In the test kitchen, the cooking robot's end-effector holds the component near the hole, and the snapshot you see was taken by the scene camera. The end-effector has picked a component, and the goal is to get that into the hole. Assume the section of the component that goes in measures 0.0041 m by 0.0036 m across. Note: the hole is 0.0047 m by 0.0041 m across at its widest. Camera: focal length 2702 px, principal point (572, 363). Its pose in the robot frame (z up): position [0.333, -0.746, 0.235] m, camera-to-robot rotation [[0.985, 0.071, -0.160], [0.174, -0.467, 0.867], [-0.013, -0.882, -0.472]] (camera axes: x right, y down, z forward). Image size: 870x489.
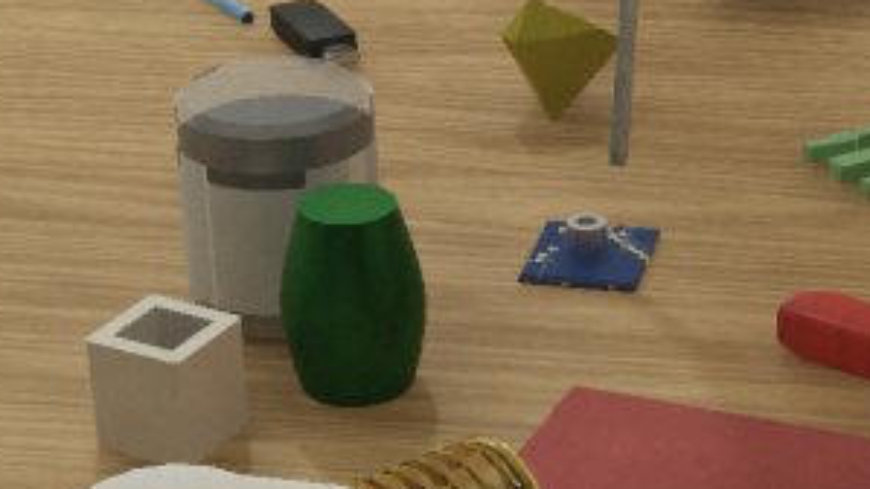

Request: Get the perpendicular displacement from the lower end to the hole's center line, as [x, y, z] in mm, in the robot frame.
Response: [-6.3, -0.1, 0.0]
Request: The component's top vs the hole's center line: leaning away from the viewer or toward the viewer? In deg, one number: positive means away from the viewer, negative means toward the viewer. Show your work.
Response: If it were straight, the component would be seen about 66° from end-on
It's seen about 85° from end-on
Its top leans 85 - 66 = 19° away from the viewer, so its lower end points toward the viewer
Answer: 19
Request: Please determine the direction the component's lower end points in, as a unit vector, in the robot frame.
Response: [-0.02, -0.32, -0.95]
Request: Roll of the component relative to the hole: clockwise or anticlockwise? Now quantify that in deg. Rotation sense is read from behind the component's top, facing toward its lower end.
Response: Unclear from this view: somewhere between 75° clockwise and 11° clockwise. A closer look or another angle would help.
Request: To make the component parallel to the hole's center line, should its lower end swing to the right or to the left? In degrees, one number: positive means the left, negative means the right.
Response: -4
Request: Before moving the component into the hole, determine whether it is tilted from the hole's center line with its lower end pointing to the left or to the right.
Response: Left
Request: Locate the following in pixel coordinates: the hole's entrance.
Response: (586, 221)
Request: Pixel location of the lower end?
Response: (618, 165)
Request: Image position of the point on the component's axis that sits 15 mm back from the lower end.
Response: (623, 88)
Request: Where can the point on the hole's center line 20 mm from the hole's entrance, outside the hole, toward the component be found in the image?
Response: (585, 127)
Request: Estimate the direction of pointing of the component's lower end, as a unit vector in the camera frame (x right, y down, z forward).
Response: [-0.06, 0.98, 0.17]
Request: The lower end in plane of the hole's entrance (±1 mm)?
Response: No
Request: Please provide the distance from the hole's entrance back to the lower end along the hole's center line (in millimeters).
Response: 12.3
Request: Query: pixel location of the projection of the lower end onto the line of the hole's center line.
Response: (585, 164)
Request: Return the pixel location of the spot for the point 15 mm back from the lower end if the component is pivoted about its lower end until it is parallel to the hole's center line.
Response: (617, 94)
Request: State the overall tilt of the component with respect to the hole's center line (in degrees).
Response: 19
